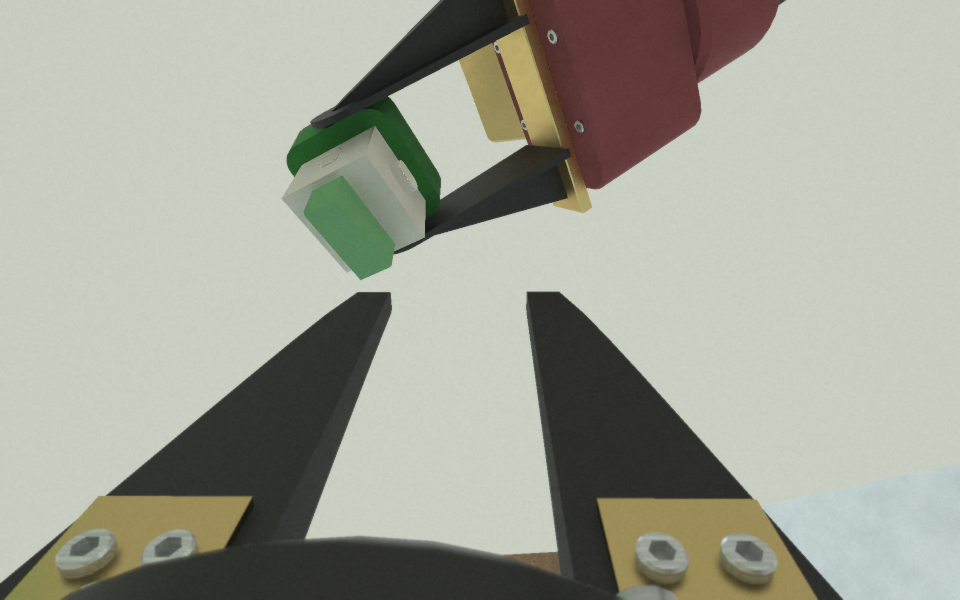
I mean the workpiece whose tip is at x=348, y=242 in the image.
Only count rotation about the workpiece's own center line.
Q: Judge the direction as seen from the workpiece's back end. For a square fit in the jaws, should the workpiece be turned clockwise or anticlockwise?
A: Anticlockwise
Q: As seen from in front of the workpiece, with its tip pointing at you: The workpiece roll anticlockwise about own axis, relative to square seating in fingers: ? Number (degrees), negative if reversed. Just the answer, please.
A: 5.4
